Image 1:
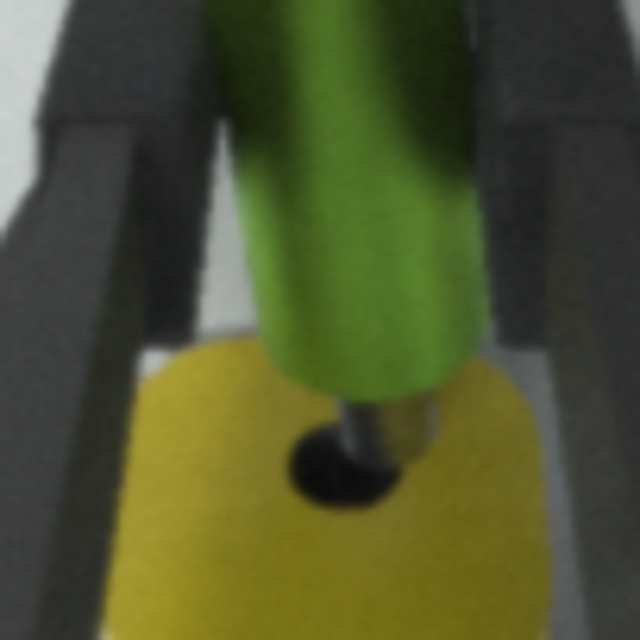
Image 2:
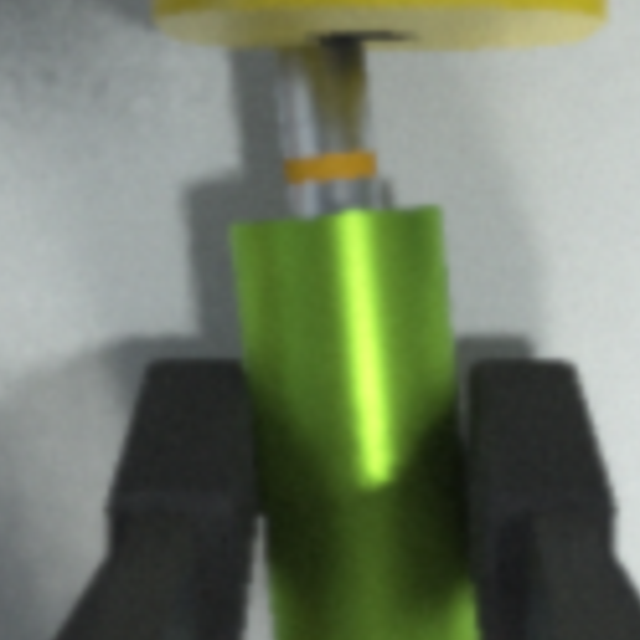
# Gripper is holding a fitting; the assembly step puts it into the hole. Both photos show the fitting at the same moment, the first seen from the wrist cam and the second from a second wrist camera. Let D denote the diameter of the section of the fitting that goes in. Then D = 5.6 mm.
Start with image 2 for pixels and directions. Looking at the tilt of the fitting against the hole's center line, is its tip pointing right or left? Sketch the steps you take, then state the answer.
Tip at (318, 46)
30 mm back along its center line: (366, 529)
If it were straight, that would be at (319, 532)
The difference has a component of 46.2 px right
At about 16.04 px/mm, that's 46.2 / 16.04 = 2.9 mm
Its rear end leans asin(2.9 / 30) = 6° that way, so its tip points left
Final answer: Left
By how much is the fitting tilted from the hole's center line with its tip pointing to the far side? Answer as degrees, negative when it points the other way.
0
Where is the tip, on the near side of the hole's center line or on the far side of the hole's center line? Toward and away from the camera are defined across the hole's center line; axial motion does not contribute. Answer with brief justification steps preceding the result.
Image 2: tip at (318, 46), hole at (361, 36)
Image 1: tip at (389, 434), hole at (344, 465)
Let g be the gap along the axis, d the offset away from image 2's camera, and s the offset to the right in image 2
s ≈ -2.6 mm
In image 2 it looks 0.6 mm out along the axis: 1.0 g + 0.09 d = 0.6
In image 1 it looks 1.8 mm out along the axis: 0.65 g + 0.76 d + 0.01 s = 1.8
Solving: g = 0.4 mm, d = 2.0 mm
Final answer: Far side
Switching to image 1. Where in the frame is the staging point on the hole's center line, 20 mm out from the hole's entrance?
(344, 213)
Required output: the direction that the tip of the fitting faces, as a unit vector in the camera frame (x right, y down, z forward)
[0.10, 0.77, 0.63]
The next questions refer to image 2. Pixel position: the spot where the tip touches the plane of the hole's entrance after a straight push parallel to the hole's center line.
(318, 39)
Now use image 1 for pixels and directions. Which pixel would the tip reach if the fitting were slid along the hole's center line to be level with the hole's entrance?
(389, 439)
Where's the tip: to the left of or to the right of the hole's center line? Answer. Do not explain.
Right
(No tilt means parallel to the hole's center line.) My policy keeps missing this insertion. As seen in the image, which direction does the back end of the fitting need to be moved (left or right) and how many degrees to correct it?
Right, 6 degrees
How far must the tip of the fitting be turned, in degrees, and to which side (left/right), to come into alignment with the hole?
6 degrees, left
